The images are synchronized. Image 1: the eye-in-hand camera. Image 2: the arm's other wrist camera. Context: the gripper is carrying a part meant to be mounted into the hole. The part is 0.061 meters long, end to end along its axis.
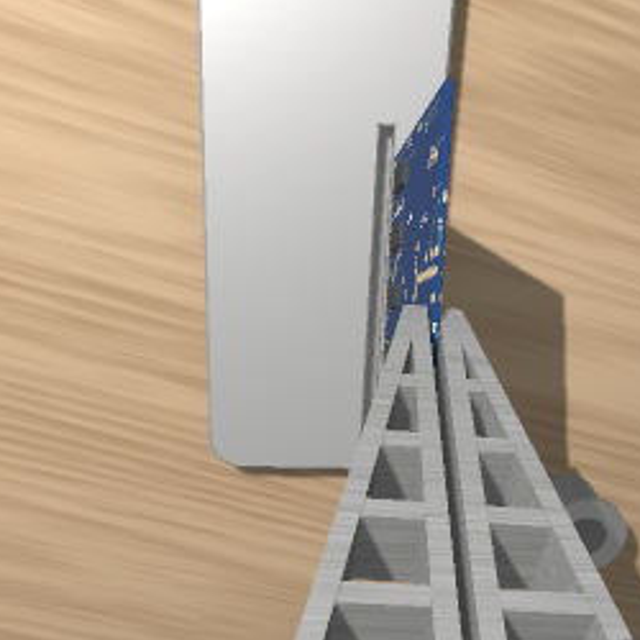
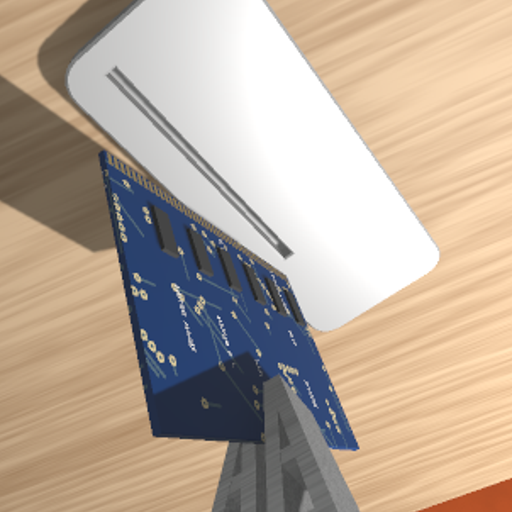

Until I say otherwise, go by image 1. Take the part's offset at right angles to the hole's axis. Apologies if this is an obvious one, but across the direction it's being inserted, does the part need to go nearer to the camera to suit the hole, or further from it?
nearer

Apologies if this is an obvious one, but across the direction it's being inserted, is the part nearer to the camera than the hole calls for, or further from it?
further

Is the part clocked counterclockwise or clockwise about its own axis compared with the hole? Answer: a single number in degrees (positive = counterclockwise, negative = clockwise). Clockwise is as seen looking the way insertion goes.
-2

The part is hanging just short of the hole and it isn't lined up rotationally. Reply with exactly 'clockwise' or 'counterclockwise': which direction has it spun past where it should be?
clockwise

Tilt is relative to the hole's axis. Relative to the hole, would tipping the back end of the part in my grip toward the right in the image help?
No

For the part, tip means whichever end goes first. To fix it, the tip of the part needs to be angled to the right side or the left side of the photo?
It needs to be angled to the right side.

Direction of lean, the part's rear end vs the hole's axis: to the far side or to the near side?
near side
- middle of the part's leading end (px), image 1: (386, 344)
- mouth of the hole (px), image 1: (377, 298)
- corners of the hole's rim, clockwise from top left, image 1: (380, 126), (395, 127), (374, 444), (361, 444)
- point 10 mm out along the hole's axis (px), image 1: (379, 309)
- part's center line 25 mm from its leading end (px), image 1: (402, 341)
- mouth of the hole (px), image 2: (211, 176)
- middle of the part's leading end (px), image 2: (215, 229)
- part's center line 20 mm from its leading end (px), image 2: (235, 287)
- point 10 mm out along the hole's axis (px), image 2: (213, 191)
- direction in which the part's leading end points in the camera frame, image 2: [-0.31, -0.75, 0.58]
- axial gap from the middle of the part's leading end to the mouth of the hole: 33.9 mm
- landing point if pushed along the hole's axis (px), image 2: (207, 173)
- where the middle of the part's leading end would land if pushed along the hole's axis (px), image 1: (377, 304)

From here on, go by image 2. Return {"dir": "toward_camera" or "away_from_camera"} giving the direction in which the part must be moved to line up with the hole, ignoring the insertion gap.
{"dir": "away_from_camera"}

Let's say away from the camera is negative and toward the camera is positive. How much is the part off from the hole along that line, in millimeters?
+1.3 mm
